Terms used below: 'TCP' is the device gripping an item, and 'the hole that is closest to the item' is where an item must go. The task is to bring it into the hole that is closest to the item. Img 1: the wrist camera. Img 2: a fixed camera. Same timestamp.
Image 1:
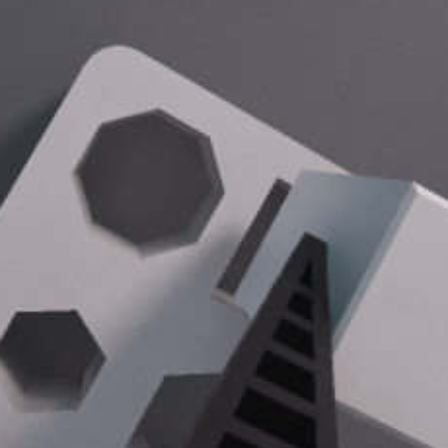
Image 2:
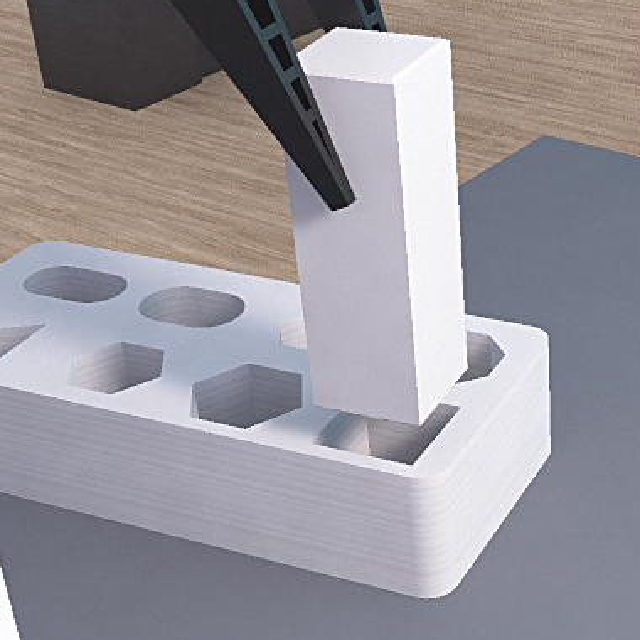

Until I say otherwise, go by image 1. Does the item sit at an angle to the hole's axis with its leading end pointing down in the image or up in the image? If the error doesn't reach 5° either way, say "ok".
ok

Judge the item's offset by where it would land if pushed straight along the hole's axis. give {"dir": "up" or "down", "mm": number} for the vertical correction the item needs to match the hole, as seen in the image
{"dir": "down", "mm": 2.7}

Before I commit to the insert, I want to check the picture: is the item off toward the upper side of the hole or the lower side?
It's off toward the upper side in the picture.

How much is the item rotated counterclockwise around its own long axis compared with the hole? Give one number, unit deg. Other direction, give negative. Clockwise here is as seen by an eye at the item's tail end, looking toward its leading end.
1
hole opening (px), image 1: (302, 268)
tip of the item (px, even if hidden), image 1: (328, 264)
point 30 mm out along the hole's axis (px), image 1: (322, 282)
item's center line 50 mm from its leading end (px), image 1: (373, 289)
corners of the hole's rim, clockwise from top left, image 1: (277, 177), (391, 241), (327, 359), (210, 296)
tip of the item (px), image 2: (392, 389)
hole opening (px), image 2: (386, 424)
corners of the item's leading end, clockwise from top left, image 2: (368, 355), (462, 372), (418, 426), (319, 407)
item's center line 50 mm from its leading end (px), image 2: (379, 245)
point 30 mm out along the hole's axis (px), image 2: (379, 343)
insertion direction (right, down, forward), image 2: [0.02, 0.84, 0.54]
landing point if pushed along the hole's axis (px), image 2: (395, 431)
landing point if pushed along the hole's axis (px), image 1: (317, 258)

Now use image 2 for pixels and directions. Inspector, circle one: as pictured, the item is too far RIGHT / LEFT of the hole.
Right

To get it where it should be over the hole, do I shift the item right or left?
left

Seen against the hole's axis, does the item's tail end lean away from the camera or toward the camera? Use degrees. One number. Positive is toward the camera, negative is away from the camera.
0
